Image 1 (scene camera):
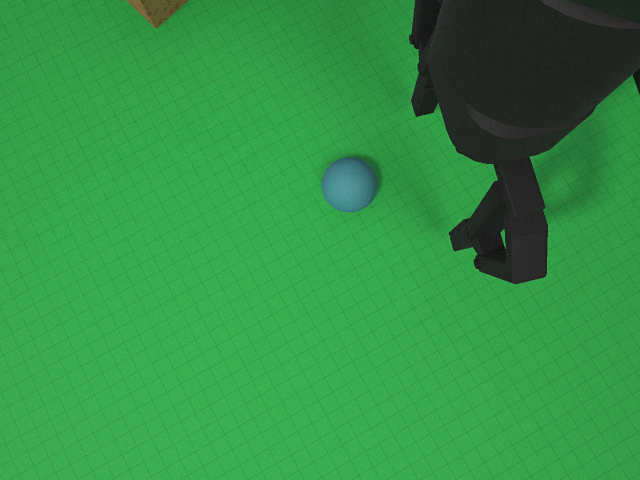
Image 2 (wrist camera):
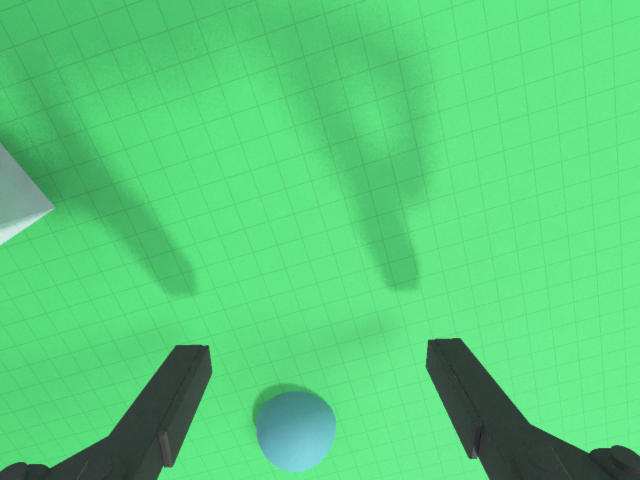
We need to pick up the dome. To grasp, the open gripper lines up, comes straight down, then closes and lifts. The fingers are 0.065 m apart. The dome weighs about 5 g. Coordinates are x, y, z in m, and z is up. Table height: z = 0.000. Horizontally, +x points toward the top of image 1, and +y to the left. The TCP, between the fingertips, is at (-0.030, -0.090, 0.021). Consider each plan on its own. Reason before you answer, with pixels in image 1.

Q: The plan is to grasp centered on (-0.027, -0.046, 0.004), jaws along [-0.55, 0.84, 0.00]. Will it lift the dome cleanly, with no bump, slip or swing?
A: Open fingertips: (306, 206) and (403, 145)
Their height above the table: 0.004 m
Way in: clear.
The fingers overlap it by 0.012 m from their tips.
Width at the pads: 0.030 m
Once gripped, the pads press on it about 15° from head-on.
Weight: about 5 g
Center of mass: (349, 182), 0.002 m horizontally from the middle of where it's gripped
The pads can hold that.
Answer: Yes

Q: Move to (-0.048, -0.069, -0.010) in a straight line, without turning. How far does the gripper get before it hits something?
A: Path of the gripper's tip: (440, 171) to (395, 216)
Height above the table: 0.021 m to -0.010 m
After 0.028 m, a finger hits the table at (432, 257).
Answer: About 0.028 m
